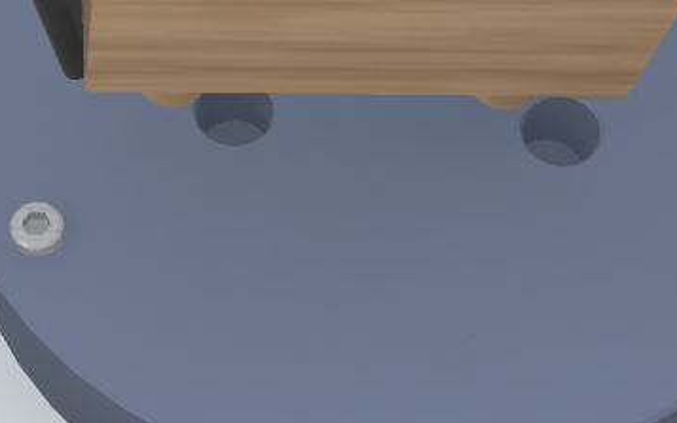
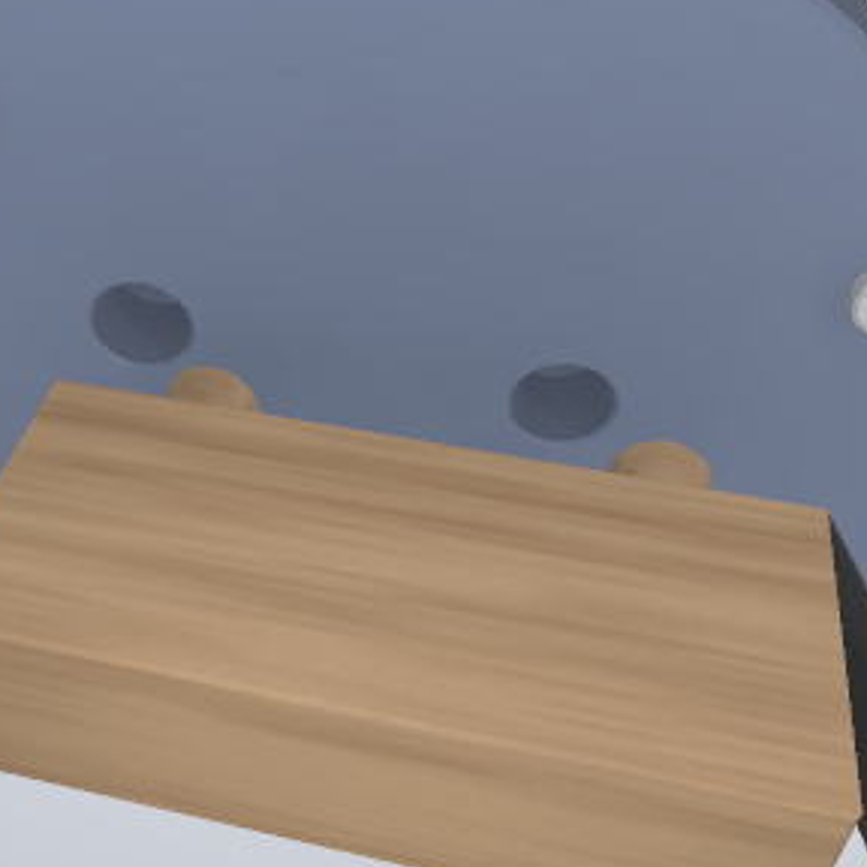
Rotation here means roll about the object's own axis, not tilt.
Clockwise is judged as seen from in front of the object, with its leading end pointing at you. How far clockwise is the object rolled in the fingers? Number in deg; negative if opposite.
0
